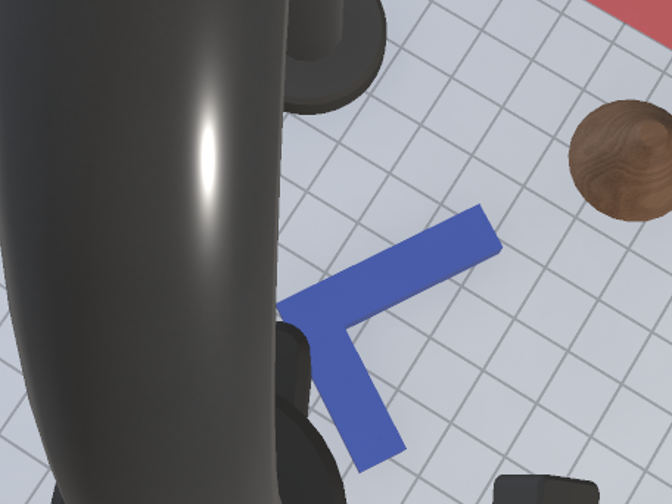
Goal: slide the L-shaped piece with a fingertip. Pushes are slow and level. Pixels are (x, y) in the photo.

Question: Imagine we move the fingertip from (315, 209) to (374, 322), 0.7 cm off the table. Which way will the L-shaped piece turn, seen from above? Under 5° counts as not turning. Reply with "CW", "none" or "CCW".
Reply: none
